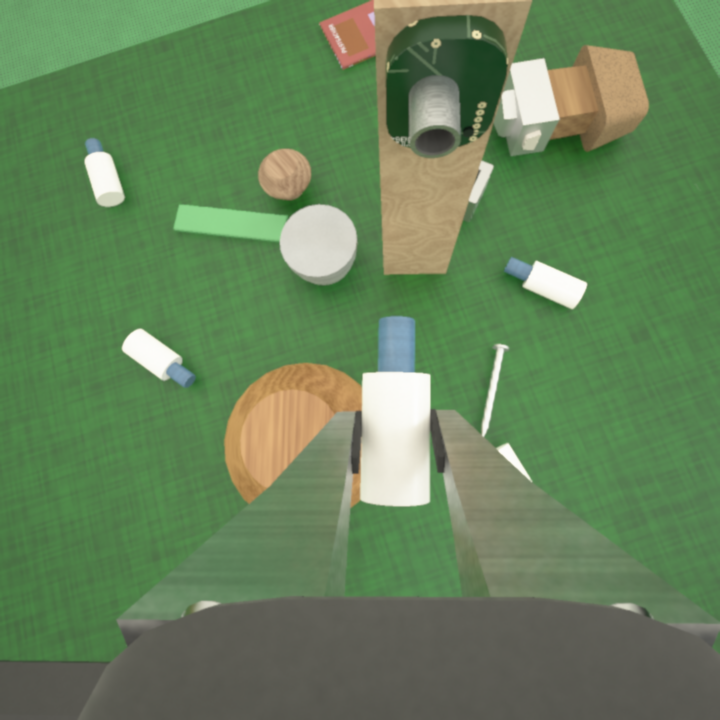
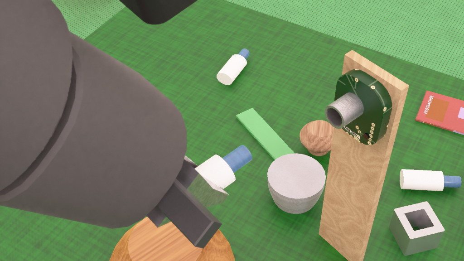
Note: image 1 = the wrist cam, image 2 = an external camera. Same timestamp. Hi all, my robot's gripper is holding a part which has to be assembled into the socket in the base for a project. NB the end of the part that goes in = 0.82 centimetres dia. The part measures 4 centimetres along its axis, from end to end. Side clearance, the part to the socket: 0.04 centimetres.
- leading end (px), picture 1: [396, 319]
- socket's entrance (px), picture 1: [434, 142]
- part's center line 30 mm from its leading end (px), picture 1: [395, 454]
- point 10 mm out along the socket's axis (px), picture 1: [436, 179]
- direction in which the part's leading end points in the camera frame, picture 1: [0.02, -0.99, 0.10]
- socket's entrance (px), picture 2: [334, 117]
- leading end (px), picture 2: [246, 152]
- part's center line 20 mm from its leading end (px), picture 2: [210, 177]
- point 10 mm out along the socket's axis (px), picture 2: [319, 127]
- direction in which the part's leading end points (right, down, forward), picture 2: [0.78, -0.52, 0.34]
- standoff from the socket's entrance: 45.3 mm
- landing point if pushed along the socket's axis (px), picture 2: [319, 105]
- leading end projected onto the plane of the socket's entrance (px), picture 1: [395, 142]
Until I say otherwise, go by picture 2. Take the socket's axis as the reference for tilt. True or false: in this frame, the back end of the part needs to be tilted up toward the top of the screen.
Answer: True
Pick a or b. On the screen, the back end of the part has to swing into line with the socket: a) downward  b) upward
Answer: b
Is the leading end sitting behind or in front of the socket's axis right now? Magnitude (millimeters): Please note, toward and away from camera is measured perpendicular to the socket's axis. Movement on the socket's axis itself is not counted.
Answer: behind, 4.8 mm
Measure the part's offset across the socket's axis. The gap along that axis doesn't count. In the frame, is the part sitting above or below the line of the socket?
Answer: Above
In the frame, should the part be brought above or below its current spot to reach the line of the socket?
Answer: Below
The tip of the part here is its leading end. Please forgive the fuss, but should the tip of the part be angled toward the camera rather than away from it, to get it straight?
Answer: No
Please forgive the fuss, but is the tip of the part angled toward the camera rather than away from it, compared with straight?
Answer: Yes
